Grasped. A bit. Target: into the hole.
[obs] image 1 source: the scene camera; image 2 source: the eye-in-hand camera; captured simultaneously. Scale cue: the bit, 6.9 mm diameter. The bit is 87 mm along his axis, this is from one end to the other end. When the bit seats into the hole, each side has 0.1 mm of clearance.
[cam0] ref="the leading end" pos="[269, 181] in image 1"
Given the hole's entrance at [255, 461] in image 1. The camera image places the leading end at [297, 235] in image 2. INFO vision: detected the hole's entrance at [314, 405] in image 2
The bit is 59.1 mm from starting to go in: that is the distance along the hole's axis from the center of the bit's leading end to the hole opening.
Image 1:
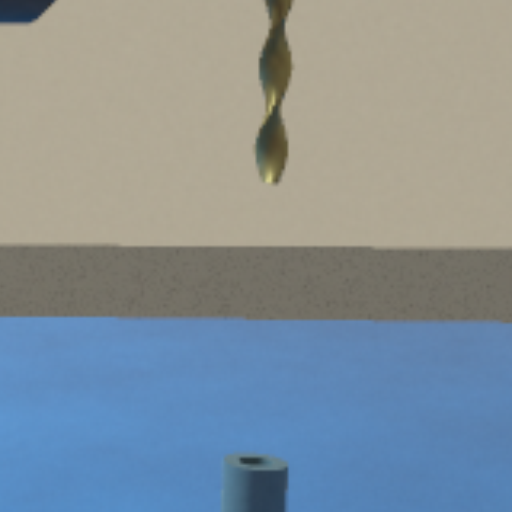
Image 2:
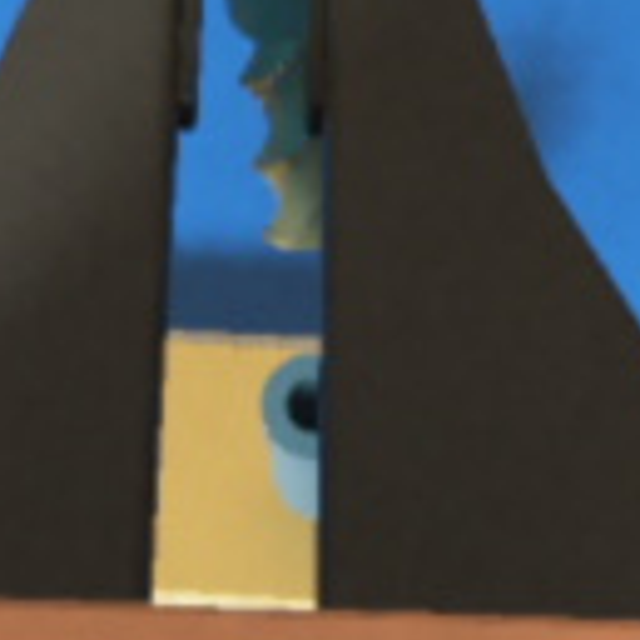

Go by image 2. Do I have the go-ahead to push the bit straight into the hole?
Yes. It's lined up and straight, so push it straight in.

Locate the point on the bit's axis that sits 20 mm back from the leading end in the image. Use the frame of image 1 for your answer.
[274, 86]

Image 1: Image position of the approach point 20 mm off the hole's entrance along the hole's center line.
[260, 367]

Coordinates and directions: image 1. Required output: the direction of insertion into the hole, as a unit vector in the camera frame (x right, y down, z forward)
[-0.05, 1.00, 0.03]

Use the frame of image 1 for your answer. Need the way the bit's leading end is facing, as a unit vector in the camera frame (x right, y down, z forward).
[-0.04, 1.00, 0.02]

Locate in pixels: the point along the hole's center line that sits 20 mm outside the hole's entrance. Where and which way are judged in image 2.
[309, 356]

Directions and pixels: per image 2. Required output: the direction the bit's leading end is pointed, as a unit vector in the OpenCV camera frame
[0.06, 0.50, 0.87]

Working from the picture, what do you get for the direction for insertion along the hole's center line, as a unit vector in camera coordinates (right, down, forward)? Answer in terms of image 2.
[0.05, 0.50, 0.87]

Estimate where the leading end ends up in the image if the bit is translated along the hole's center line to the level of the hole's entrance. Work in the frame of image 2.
[314, 405]

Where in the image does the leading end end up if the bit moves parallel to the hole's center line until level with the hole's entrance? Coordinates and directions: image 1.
[255, 461]
